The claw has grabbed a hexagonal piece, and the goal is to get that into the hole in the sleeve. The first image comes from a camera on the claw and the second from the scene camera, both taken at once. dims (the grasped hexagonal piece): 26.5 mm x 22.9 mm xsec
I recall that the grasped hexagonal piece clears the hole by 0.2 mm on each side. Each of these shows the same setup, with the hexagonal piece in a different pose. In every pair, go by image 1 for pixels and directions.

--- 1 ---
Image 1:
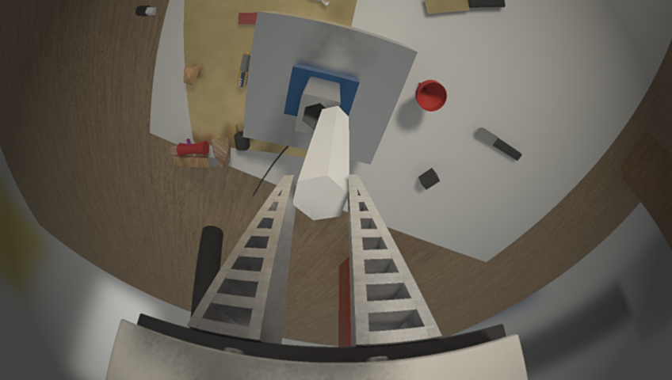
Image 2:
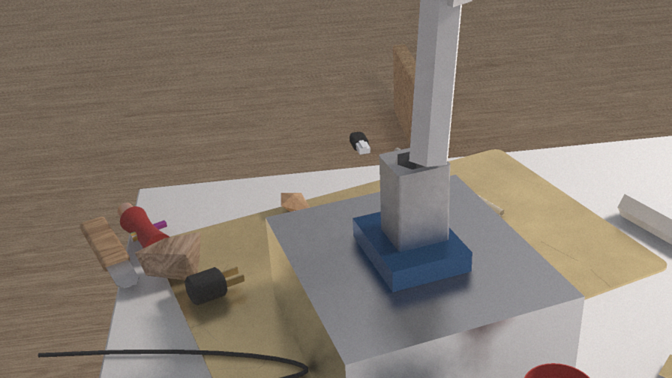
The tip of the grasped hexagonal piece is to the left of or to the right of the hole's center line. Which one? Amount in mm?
Right, 14 mm

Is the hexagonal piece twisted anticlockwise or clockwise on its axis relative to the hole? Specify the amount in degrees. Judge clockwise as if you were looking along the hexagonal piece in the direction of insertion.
Clockwise, 1°

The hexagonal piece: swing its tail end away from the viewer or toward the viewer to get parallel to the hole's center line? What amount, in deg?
Away, 6°
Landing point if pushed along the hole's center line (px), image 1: (333, 117)
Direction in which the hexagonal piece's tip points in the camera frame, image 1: [0.05, -0.57, 0.82]

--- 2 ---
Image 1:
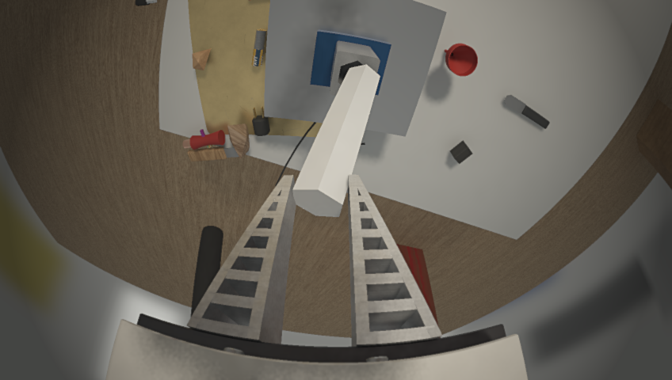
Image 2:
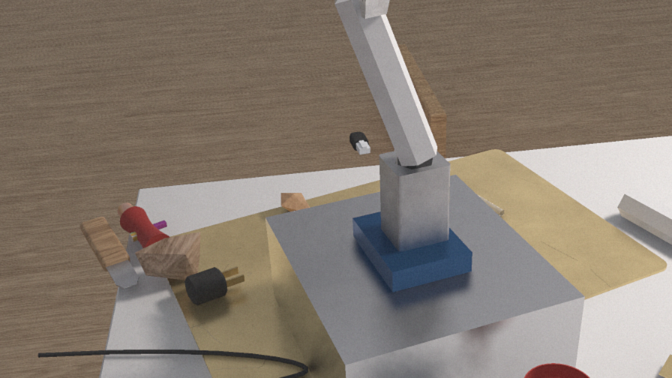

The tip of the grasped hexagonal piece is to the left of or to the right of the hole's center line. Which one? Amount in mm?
Right, 6 mm

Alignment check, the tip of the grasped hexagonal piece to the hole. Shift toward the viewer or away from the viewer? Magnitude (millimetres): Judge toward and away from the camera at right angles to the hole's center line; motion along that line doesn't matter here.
Toward, 2 mm

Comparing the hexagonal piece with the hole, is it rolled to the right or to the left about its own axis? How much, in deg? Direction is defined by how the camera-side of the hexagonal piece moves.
Left, 1°

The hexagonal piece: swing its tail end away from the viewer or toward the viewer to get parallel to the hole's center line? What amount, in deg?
Toward, 9°
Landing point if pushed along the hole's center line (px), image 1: (362, 77)
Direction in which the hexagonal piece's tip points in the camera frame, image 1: [0.27, -0.82, 0.51]
